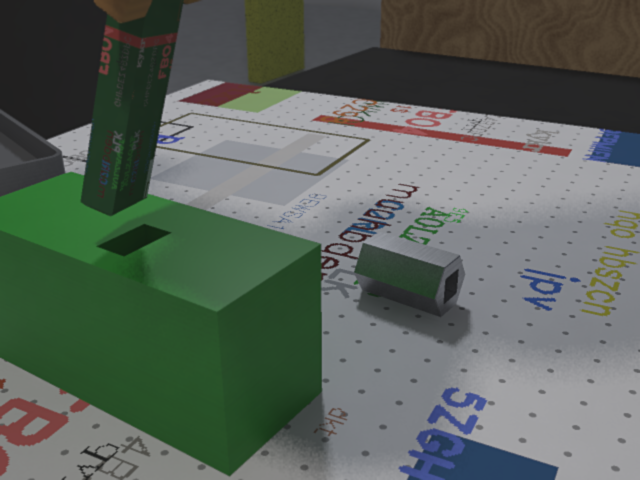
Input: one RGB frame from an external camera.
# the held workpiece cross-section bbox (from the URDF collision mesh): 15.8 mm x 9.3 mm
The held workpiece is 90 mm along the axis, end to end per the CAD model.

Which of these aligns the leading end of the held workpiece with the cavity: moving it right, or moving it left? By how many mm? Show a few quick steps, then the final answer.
Bottom at [114, 203], cavity at [134, 239]
Gap along the axis ≈ 11.1 mm
Pushed straight in, it lands at [119, 242]
Its miss has a component of 15.4 px left
Scale that way ≈ 3.91 px/mm
Offset = 15.4 / 3.91 = 3.9 mm
So: Right, 3.9 mm
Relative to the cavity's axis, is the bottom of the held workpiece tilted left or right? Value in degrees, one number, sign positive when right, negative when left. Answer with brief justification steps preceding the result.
Bottom at [114, 203]
30 mm back along its center line: [132, 92]
If it were straight, that would be at [98, 87]
The difference has a component of 33.3 px right
At about 4.31 px/mm, that's 33.3 / 4.31 = 7.7 mm
Its top leans asin(7.7 / 30) = 15° that way, so its bottom points left
So: -15
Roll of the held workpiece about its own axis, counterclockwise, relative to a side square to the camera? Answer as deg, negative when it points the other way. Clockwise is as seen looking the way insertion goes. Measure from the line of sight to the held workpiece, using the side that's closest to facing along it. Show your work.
Across its bottom, its midline runs from [102, 198] to [126, 208]
Square to the camera, that would run from [99, 200] to [128, 205]
So it's rolled about 31° clockwise
So: -31
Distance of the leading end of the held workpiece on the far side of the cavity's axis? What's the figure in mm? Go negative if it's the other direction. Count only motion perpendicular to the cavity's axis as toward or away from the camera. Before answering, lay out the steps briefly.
Bottom at [114, 203], cavity at [134, 239]
Gap along the axis ≈ 11.1 mm
Pushed straight in, it lands at [119, 242]
Its miss has a component of 1.0 px closer to the camera
Scale that way ≈ 1.58 px/mm
Offset = 1.0 / 1.58 = 0.6 mm
So: -0.6
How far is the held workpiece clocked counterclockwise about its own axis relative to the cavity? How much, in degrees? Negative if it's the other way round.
14
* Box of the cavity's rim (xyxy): [95, 223, 172, 256]
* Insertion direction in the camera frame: [0.01, 0.90, 0.43]
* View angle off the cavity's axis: 65°
